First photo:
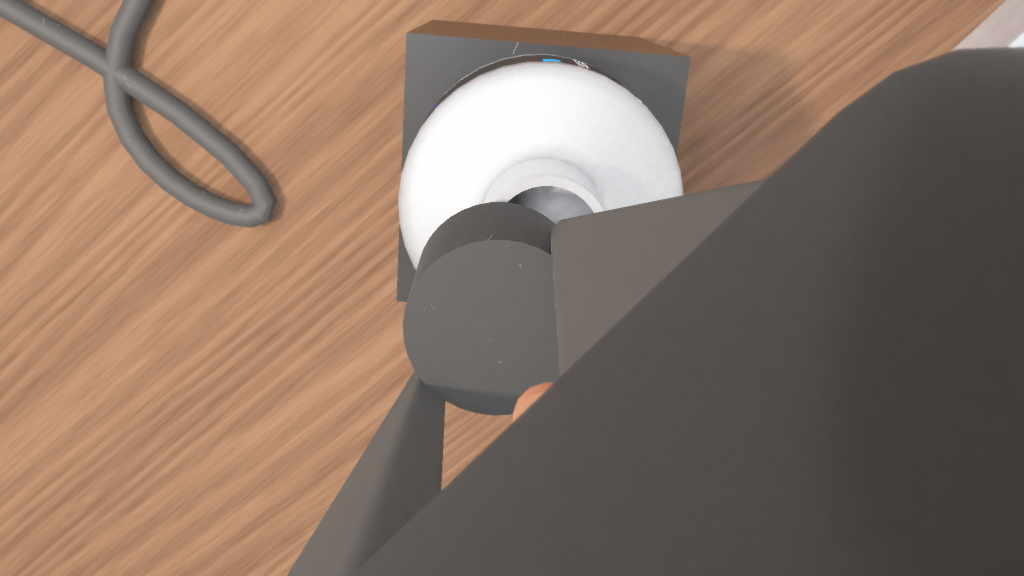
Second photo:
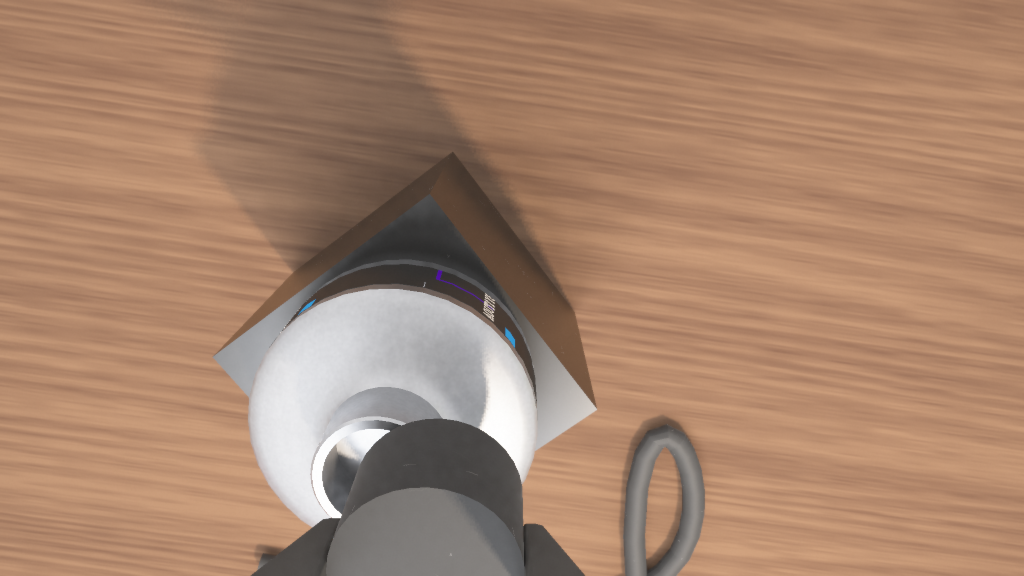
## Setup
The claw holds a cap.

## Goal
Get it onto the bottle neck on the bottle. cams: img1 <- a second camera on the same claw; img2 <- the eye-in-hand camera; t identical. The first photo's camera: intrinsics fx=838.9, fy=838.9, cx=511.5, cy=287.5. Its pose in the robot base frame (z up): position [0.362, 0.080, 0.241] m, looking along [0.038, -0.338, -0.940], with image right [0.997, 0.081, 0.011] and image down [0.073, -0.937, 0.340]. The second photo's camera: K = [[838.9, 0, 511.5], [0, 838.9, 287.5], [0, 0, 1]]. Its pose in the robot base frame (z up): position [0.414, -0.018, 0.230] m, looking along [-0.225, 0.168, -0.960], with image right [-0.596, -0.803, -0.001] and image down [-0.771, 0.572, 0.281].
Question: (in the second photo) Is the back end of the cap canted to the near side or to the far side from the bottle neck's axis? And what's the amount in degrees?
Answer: 0 deg
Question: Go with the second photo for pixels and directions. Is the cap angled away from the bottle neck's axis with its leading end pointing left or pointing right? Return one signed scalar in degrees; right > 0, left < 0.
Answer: 0
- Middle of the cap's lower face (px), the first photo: [498, 280]
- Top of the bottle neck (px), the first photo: [546, 238]
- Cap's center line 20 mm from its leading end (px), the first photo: [498, 326]
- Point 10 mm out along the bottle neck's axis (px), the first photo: [549, 257]
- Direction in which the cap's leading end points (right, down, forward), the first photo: [-0.01, -0.34, 0.94]
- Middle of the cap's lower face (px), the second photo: [438, 494]
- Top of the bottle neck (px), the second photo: [377, 479]
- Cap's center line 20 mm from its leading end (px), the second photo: [426, 569]
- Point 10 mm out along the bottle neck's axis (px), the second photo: [366, 512]
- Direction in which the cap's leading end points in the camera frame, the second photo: [0.00, -0.28, 0.96]
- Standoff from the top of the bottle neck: 2.2 mm
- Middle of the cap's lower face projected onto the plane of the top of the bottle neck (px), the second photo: [439, 487]
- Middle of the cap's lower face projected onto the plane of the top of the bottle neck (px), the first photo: [498, 276]
